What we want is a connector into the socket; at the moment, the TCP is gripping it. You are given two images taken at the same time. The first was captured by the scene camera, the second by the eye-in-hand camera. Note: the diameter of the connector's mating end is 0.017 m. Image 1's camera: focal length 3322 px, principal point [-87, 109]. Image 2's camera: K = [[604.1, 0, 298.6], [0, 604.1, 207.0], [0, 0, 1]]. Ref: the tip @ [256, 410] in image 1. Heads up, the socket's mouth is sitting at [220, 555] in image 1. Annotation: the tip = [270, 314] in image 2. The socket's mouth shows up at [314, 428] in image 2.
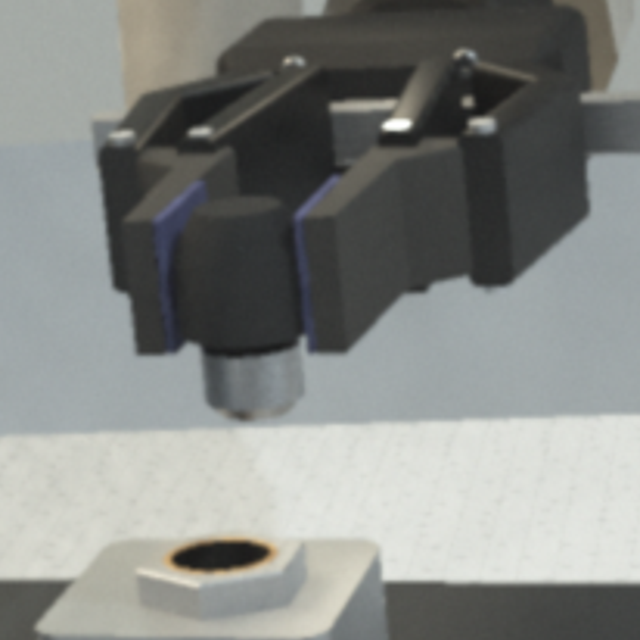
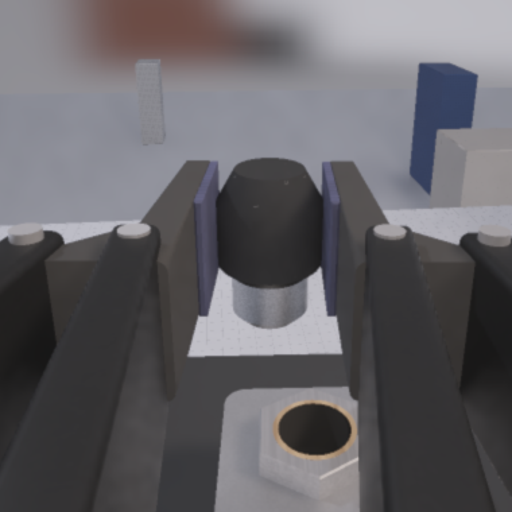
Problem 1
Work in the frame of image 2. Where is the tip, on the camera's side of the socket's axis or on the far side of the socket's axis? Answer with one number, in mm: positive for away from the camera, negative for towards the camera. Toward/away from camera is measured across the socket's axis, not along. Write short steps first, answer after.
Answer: Image 2: tip at [270, 314], socket at [314, 428]
Image 1: tip at [256, 410], socket at [220, 555]
Let g be the gap along the axis, d the offset away from image 2's camera, and s the offset to the right in image 2
s ≈ -10.7 mm
In image 2 it looks 24.0 mm out along the axis: 0.74 g + 0.67 d + 0.03 s = 24.0
In image 1 it looks 23.5 mm out along the axis: 0.95 g - 0.29 d + 0.1 s = 23.5
Solving: g = 27.6 mm, d = 5.8 mm
Final answer: 5.8
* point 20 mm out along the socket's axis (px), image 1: [210, 444]
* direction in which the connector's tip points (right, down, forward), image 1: [0.11, 0.98, 0.17]
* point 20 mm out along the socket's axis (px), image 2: [316, 357]
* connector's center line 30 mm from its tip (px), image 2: [269, 191]
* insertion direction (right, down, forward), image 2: [-0.01, 0.93, 0.37]
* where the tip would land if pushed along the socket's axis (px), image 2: [270, 411]
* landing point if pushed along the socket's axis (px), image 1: [270, 567]

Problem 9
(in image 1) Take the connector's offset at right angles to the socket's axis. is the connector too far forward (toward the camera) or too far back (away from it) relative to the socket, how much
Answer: too far forward, 8.8 mm

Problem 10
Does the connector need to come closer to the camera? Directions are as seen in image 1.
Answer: No.
